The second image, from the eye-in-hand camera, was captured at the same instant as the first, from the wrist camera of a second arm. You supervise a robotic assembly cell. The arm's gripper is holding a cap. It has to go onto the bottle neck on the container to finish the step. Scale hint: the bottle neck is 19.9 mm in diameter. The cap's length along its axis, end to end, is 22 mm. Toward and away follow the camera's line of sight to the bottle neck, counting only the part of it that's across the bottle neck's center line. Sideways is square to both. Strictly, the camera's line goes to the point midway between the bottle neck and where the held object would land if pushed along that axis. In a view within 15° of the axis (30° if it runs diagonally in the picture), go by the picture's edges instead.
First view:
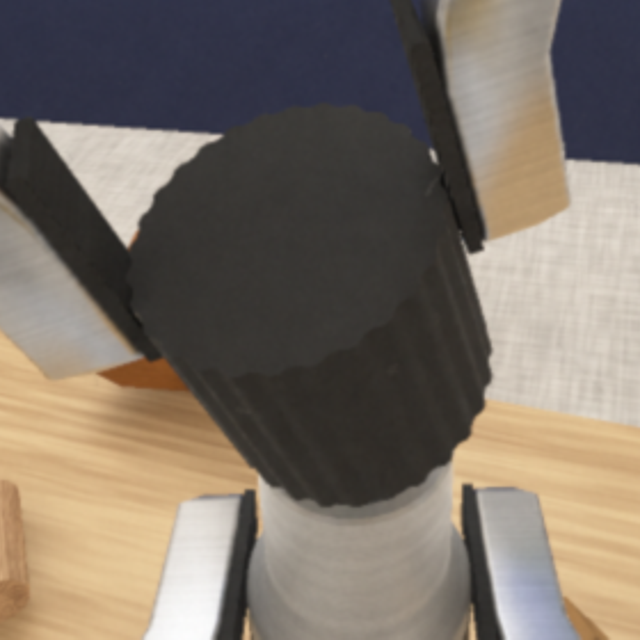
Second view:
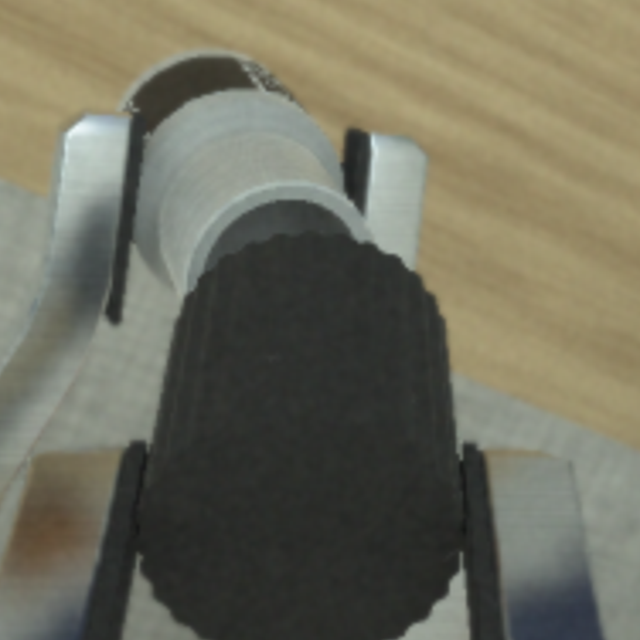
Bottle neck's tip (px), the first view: [355, 435]
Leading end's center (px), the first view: [357, 367]
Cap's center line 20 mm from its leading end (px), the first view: [292, 240]
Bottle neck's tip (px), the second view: [282, 278]
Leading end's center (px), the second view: [310, 346]
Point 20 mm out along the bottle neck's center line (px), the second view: [336, 372]
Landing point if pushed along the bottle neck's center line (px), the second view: [283, 297]
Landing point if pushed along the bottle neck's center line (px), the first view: [359, 451]

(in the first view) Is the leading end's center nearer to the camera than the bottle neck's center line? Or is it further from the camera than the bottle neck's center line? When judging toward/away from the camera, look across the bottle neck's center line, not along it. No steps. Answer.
Nearer

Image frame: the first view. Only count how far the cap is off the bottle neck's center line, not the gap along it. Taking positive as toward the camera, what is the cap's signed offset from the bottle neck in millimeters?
+2.0 mm

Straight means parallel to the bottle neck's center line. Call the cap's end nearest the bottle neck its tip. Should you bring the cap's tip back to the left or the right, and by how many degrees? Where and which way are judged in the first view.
The left, 14°

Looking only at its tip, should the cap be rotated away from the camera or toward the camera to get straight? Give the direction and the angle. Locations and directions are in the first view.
Toward the camera, 16°

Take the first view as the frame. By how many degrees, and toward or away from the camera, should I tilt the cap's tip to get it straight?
16 degrees, toward the camera.

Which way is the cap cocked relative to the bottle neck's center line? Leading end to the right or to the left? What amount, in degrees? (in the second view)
Right, 20°

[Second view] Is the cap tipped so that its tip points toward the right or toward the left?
Its tip points toward the right.
